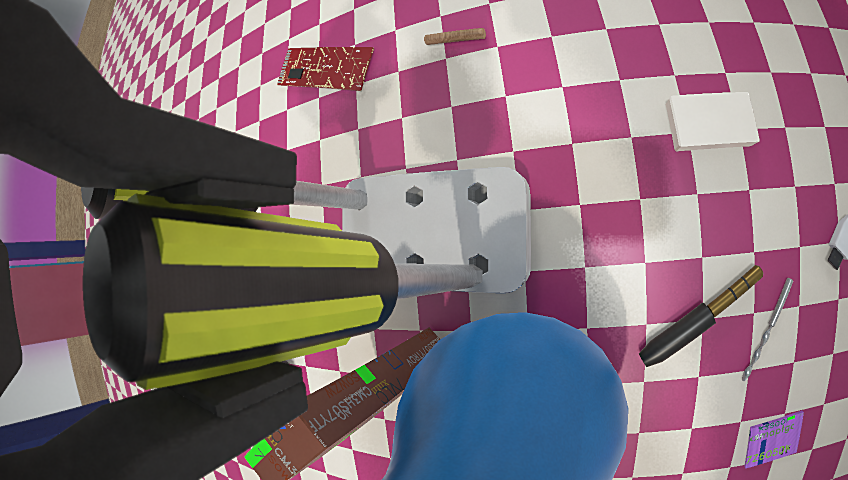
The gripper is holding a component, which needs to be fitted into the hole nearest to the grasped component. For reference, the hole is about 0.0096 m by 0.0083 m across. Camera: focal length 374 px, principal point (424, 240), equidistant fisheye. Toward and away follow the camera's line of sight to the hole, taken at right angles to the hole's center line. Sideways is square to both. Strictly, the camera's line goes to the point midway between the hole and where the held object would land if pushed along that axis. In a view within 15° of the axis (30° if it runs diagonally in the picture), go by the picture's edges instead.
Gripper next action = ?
Tilt the component's back end 5° toward the bottom of the picture, pivoting on its tip. Move the component 0.0034 m toward the top of the picture and 0.0027 m nearer to the camera. Then guide it straight in.
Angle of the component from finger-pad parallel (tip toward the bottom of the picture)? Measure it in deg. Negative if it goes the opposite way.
5
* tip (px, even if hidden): (473, 275)
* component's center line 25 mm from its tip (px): (451, 277)
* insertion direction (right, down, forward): [0.41, -0.03, 0.91]
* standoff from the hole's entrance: 0.0023 m
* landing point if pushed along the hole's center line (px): (475, 275)
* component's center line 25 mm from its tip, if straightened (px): (453, 284)
